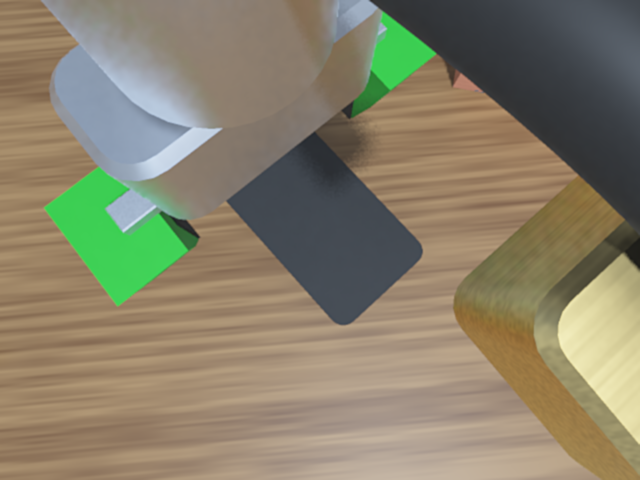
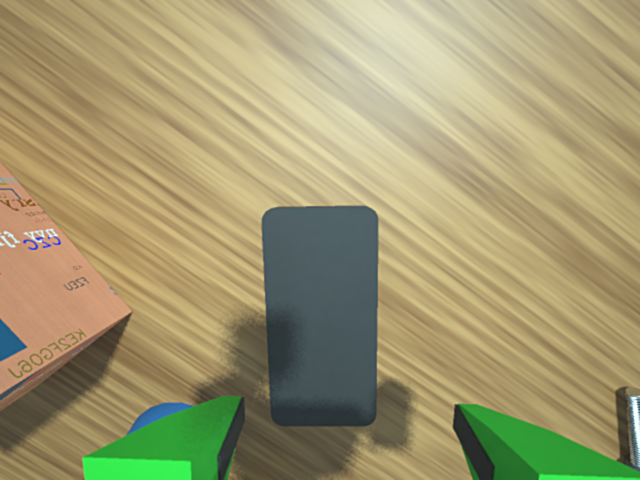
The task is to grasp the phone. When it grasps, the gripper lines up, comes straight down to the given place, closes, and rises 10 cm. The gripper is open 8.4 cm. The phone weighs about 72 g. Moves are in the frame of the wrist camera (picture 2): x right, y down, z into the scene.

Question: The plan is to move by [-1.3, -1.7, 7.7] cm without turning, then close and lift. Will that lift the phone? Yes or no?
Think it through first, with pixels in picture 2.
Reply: Open fingertips: [252, 319] and [382, 322]
Their height above the table: 0.3 cm
Way in: clear.
The fingers overlap it by 0.5 cm from their tips.
Width at the pads: 7.0 cm
Once gripped, the pads press on it head-on.
Weight: about 72 g
Center of mass: [321, 320], 0.1 cm horizontally from the middle of where it's gripped
The pads can hold that.
Answer: Yes

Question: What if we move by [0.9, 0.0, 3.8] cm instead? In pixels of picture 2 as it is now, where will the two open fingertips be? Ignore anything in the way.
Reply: [279, 369] and [439, 374]

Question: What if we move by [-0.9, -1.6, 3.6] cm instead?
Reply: [244, 340] and [406, 345]

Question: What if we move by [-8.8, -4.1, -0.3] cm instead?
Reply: [23, 308] and [233, 314]

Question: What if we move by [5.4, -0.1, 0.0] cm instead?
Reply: [376, 404] and [587, 411]

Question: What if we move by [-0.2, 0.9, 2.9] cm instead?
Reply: [255, 395] and [424, 401]

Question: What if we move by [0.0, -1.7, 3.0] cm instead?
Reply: [259, 341] and [427, 346]

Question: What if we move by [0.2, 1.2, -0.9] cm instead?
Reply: [244, 454] and [468, 462]
